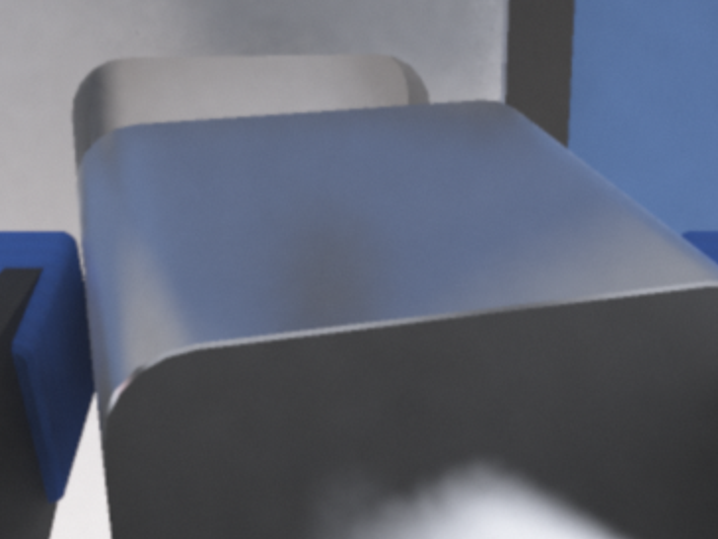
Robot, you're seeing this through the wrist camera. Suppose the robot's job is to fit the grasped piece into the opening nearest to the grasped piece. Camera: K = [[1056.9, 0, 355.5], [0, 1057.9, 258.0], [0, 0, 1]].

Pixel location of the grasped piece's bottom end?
x=316, y=260
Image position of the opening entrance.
x=257, y=183
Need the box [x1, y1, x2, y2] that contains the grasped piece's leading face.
[69, 95, 537, 421]
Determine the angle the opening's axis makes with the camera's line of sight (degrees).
11°
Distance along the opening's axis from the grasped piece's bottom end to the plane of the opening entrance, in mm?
Unclear when looking along the axis: probably 38 to 55 mm. A side view would help.
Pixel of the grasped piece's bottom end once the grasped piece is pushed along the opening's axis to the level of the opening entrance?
x=289, y=182
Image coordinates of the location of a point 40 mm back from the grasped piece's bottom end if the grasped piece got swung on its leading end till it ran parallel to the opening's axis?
x=366, y=407
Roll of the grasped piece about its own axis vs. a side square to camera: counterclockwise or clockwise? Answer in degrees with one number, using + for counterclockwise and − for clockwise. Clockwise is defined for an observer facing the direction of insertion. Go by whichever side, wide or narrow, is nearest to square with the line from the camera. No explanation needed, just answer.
-25
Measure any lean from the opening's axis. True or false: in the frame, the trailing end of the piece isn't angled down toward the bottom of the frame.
False
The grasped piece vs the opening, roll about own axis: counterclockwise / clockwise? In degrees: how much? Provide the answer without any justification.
Counterclockwise, 1°
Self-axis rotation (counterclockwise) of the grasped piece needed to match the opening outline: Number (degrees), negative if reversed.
-1
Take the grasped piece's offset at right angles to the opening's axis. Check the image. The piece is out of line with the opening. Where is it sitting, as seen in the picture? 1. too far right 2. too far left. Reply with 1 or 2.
1
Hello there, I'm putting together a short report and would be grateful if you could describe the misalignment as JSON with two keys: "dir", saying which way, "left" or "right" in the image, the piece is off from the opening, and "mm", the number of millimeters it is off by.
{"dir": "right", "mm": 4.7}
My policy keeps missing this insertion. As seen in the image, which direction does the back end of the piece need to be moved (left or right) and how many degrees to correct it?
Left, 8 degrees
